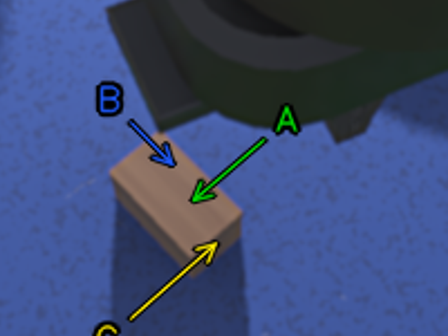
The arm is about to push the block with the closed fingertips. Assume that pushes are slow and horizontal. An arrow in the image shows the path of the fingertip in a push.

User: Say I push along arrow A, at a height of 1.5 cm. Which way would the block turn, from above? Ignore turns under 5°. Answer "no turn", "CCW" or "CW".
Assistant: CW
